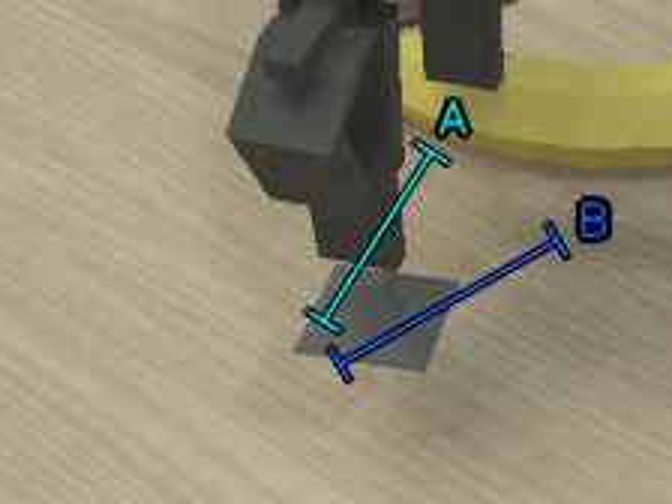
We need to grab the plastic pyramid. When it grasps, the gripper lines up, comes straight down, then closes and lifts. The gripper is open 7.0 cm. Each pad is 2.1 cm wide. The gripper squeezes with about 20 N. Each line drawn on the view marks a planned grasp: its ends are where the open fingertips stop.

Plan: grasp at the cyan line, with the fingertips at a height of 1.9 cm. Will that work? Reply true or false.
false
